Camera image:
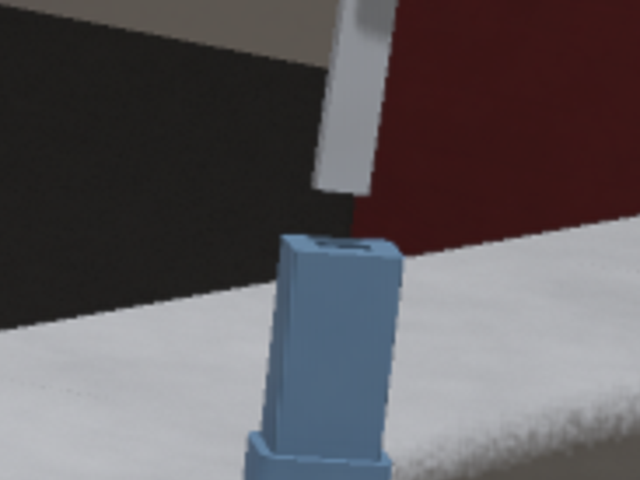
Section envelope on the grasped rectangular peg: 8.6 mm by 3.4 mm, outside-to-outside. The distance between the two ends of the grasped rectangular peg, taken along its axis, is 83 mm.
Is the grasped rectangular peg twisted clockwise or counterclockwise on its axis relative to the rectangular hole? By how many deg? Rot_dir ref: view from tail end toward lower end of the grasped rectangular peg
Unclear from this view: probably between 16° clockwise and 15° counterclockwise. I'd look again from closer, or from another side.

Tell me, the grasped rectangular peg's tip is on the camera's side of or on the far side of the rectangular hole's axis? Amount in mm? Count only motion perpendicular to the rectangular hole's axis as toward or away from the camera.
Can't tell exactly from this view: somewhere between 5.0 mm to the camera's side and 7.0 mm to the far side. A closer look or another angle would help.

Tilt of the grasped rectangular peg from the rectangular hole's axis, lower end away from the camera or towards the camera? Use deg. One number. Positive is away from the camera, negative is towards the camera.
-8

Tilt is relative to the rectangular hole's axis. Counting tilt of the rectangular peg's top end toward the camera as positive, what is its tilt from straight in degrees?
-8°

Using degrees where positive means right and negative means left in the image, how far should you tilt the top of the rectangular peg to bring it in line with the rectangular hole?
-2°

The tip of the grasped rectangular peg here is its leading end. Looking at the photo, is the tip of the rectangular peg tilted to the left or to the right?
To the left.

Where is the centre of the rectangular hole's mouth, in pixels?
(342, 245)

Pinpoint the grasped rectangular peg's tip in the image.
(339, 191)

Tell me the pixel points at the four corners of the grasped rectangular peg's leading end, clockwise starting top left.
(311, 187), (362, 193), (368, 195), (317, 189)

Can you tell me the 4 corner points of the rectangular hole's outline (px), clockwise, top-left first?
(313, 241), (367, 245), (372, 250), (317, 246)

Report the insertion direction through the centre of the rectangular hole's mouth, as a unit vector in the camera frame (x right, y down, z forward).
[-0.05, 0.97, 0.22]

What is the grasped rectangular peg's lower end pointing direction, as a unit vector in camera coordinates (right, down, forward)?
[-0.12, 0.99, 0.10]

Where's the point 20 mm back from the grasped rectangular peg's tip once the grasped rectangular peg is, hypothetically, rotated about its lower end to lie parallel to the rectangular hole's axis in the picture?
(353, 72)

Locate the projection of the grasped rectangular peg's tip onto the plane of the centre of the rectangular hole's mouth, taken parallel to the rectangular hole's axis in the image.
(333, 241)
